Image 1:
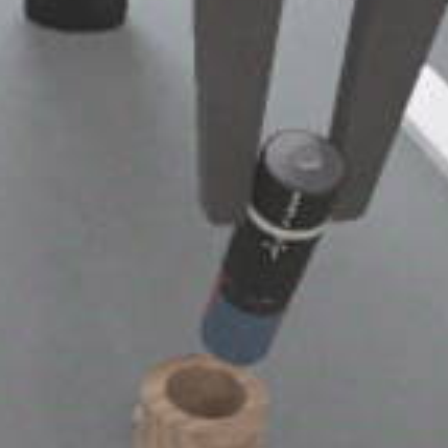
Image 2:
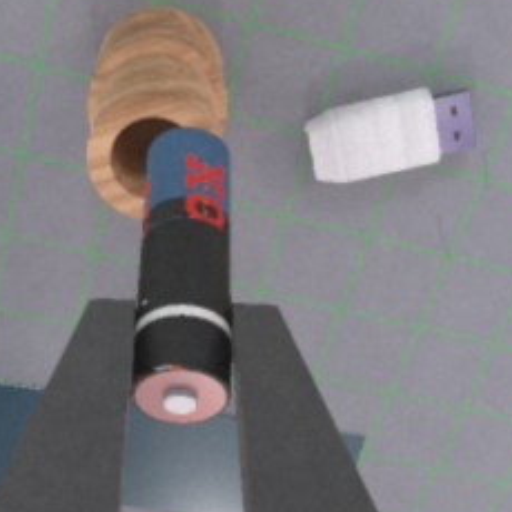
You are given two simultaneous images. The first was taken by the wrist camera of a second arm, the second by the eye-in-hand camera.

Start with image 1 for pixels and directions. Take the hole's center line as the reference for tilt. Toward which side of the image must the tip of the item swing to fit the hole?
Right
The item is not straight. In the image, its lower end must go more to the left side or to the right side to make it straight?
right
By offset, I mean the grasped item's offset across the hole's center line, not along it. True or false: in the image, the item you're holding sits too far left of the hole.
False
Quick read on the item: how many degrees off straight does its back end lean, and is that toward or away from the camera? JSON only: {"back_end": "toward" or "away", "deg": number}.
{"back_end": "toward", "deg": 19.2}
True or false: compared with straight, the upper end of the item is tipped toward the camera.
True
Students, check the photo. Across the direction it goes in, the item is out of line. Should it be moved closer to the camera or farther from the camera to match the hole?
Closer
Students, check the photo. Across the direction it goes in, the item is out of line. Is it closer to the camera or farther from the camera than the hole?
Farther
